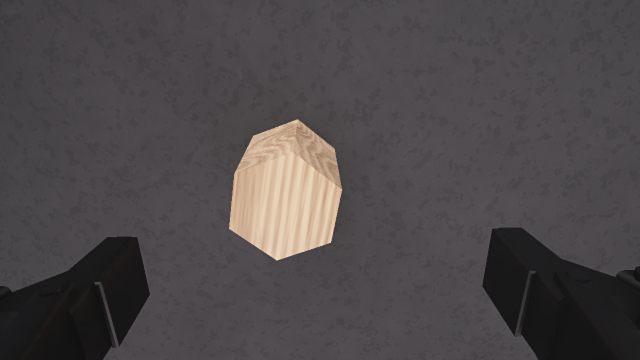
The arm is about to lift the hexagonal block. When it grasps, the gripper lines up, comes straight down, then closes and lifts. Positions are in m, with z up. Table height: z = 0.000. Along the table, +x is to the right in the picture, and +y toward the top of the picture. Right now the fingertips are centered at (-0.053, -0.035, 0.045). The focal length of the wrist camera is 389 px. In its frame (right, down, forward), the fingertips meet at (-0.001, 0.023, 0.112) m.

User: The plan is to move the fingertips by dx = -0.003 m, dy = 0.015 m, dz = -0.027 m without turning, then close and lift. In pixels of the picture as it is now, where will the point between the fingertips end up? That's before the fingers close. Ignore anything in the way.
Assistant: (305, 177)

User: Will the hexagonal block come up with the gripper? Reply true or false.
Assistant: true
